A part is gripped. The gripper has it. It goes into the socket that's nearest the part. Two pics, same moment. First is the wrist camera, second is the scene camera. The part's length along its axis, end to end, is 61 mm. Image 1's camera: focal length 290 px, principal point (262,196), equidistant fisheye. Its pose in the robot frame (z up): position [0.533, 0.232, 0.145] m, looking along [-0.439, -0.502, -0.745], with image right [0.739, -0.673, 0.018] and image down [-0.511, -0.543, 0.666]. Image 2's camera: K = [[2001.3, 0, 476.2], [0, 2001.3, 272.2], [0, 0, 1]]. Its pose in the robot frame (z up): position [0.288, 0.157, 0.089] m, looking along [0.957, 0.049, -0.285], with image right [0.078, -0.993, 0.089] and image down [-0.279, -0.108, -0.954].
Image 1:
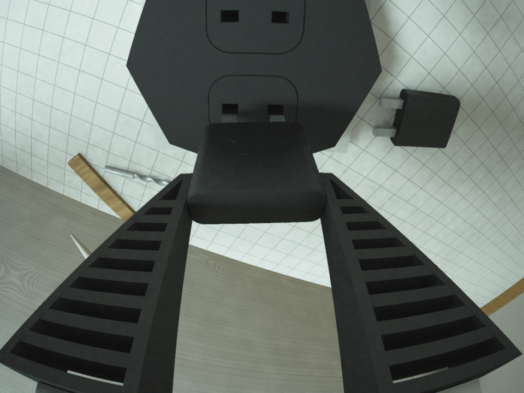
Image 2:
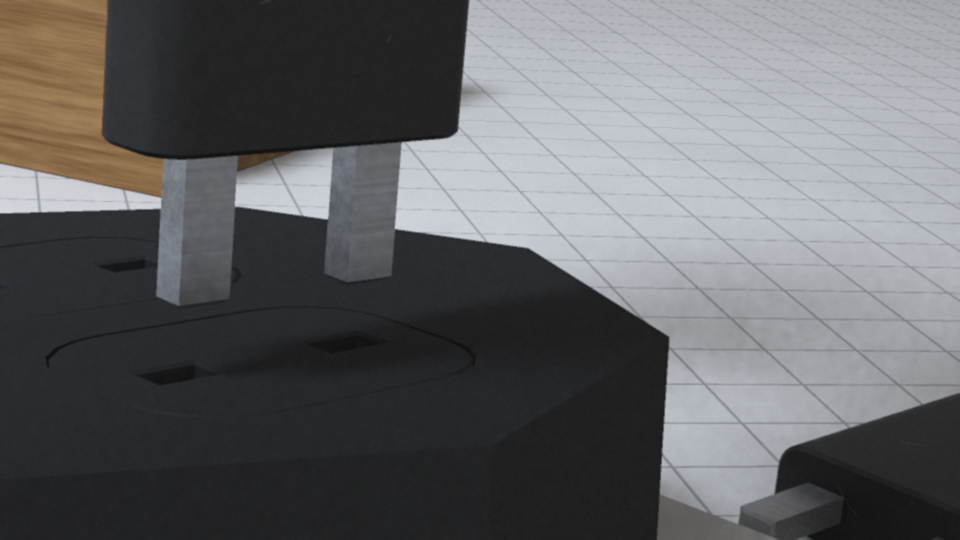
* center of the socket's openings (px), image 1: (252,109)
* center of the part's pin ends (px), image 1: (253,119)
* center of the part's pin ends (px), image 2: (278,290)
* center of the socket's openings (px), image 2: (264,356)
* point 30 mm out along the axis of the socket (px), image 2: (268,80)
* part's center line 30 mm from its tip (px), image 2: (296,9)
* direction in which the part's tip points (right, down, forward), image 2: [-0.09, 0.97, 0.25]
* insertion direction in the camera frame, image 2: [-0.04, 0.97, 0.23]
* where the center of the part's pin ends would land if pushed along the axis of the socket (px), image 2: (276,360)
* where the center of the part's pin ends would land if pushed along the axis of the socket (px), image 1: (253,113)
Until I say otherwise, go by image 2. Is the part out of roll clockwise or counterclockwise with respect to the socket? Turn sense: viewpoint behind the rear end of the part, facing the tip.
counterclockwise
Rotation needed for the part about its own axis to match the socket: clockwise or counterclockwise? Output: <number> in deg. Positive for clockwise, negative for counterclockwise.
2
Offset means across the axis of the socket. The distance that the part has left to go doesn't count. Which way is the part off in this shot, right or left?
It's off to the right.
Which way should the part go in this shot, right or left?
It should go left.
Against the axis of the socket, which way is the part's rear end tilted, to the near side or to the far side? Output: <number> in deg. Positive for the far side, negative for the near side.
-1
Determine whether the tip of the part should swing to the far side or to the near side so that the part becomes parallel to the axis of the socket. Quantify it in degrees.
near side, 1°
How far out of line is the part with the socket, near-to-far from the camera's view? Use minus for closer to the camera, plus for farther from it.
-1.4 mm
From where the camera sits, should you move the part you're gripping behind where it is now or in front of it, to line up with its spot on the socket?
Behind
